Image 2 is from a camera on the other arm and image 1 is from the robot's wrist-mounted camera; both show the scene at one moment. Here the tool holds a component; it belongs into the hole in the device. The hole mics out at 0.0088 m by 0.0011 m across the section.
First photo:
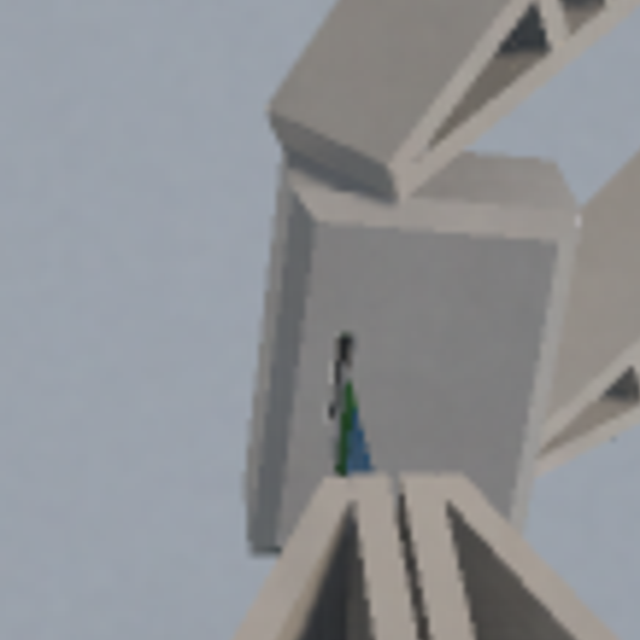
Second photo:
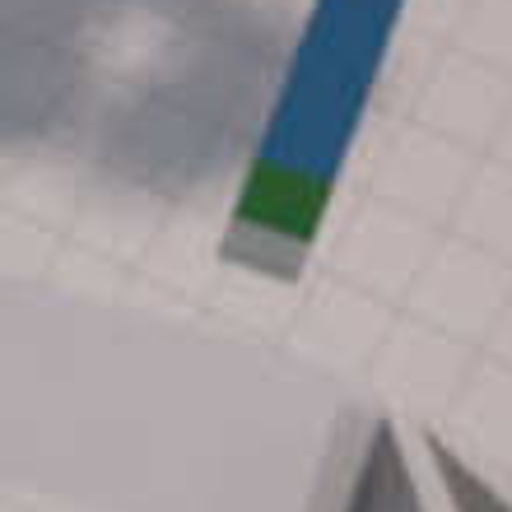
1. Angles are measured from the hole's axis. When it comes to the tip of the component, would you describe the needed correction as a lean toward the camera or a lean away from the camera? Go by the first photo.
Toward

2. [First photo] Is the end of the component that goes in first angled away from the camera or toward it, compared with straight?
away

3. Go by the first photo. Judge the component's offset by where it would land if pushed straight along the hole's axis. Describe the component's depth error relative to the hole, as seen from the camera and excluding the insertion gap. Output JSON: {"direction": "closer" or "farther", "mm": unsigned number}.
{"direction": "closer", "mm": 1.3}

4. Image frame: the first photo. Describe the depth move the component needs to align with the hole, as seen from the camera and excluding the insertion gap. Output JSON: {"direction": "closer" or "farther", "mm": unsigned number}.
{"direction": "farther", "mm": 1.3}
